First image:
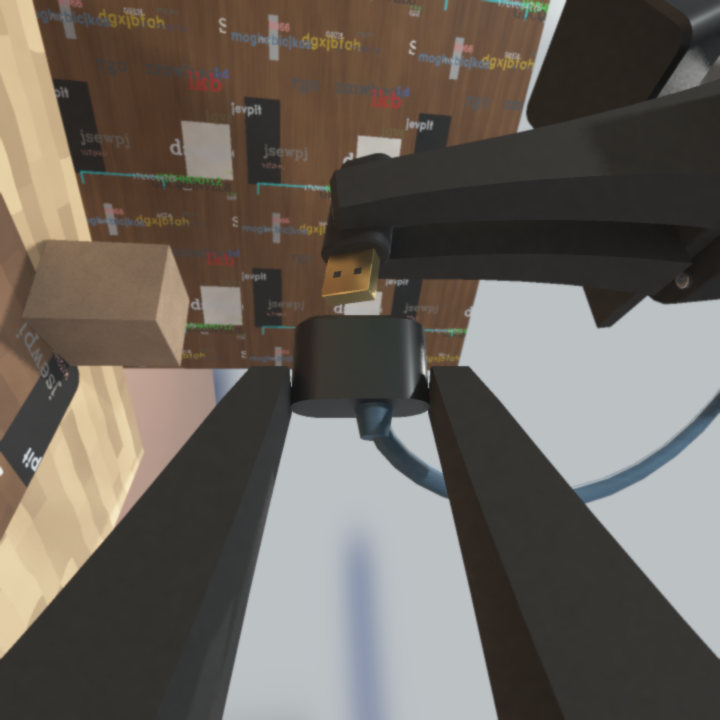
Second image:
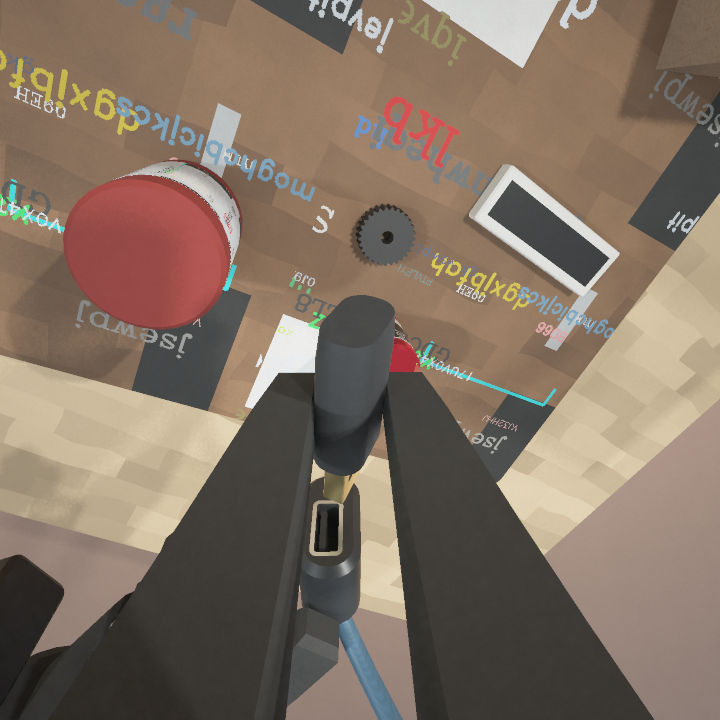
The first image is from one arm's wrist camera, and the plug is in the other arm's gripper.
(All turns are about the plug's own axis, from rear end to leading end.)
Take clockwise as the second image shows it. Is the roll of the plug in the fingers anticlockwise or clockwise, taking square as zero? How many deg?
Clockwise, 24°
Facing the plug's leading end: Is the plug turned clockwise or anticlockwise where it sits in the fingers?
Anticlockwise
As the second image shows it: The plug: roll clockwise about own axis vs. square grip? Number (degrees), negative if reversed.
24
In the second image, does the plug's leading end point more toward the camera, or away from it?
Away
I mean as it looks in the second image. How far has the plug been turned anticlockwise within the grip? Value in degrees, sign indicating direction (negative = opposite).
-24
